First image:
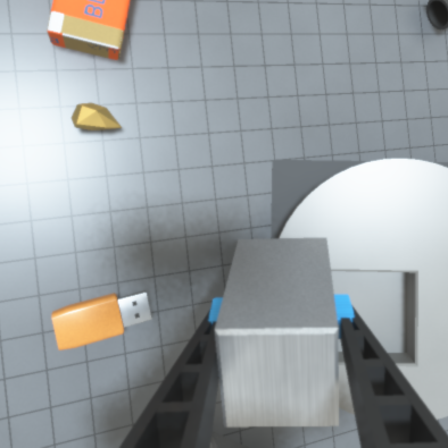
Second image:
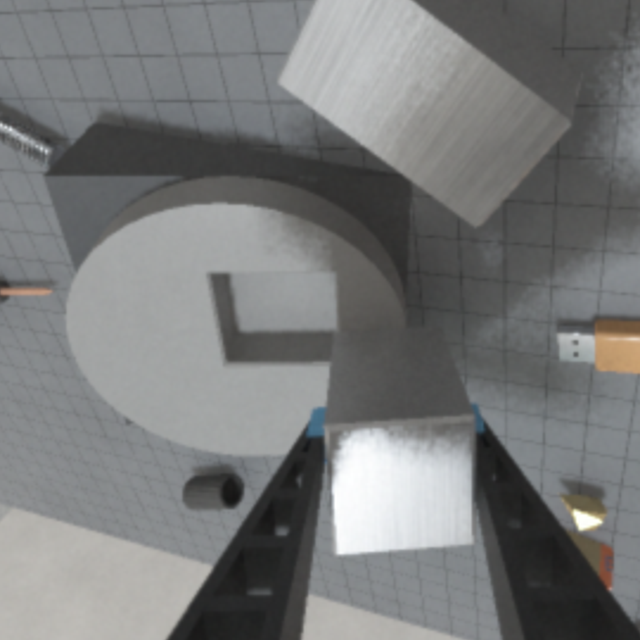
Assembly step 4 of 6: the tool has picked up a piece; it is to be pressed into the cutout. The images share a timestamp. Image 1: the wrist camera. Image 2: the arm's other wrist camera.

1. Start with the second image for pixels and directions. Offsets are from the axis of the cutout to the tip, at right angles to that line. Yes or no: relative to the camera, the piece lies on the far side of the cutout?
Yes
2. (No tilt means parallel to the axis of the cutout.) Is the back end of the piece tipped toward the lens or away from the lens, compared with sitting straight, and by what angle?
Toward the lens, 21°
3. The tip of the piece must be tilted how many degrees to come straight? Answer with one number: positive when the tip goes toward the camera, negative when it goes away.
+21°
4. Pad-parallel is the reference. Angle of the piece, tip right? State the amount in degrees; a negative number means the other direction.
-3
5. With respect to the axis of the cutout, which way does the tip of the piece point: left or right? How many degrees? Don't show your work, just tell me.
Right, 1 degree
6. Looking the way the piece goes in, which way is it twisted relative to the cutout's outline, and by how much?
Counterclockwise, 3°
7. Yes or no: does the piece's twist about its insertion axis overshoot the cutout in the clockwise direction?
No
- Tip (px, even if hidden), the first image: (284, 276)
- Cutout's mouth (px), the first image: (370, 317)
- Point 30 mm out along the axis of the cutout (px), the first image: (383, 336)
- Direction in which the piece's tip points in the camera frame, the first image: [0.03, -0.31, 0.95]
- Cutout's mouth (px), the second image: (277, 321)
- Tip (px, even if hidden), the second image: (389, 377)
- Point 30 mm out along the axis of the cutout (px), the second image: (266, 388)
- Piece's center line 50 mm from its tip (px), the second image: (399, 458)
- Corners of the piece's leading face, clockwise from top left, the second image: (337, 334), (437, 328), (439, 418), (343, 424)
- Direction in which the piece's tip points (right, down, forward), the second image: [-0.06, -0.24, 0.97]
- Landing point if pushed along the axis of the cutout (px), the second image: (388, 360)
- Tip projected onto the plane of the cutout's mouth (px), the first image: (284, 273)
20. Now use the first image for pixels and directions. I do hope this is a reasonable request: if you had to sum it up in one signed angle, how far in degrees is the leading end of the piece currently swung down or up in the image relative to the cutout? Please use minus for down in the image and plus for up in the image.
+21°
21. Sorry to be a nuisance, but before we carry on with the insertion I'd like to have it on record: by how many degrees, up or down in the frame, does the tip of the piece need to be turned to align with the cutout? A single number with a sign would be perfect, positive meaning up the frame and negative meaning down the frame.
-21°
